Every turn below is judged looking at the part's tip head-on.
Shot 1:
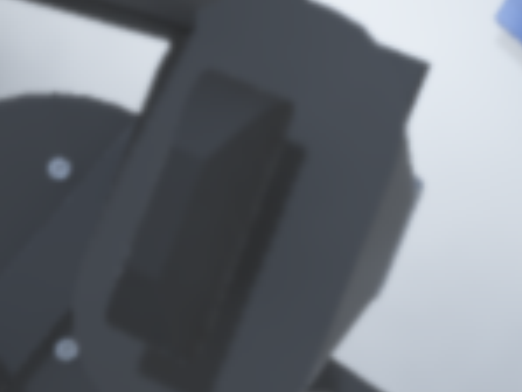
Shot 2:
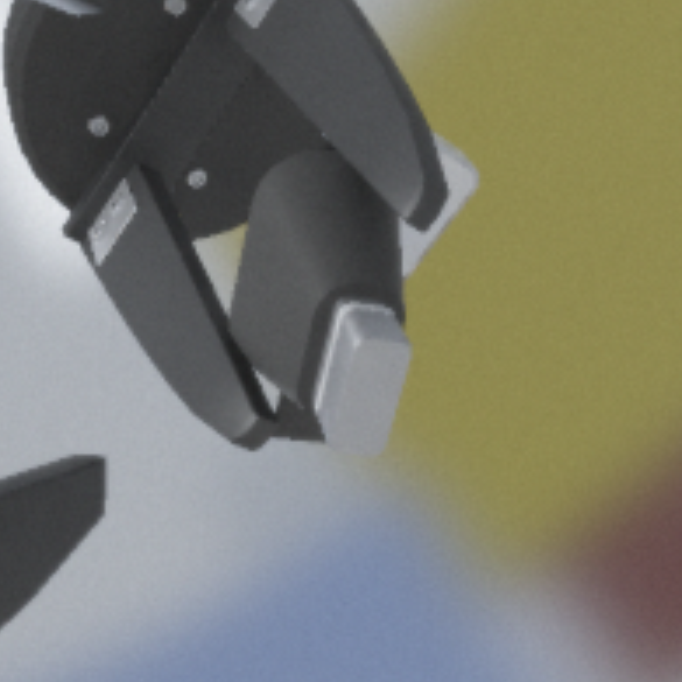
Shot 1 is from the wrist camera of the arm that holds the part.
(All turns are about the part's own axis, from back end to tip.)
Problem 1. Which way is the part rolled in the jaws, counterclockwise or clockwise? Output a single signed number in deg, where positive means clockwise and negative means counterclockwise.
-23
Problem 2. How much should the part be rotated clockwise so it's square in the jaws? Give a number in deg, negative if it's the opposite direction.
23
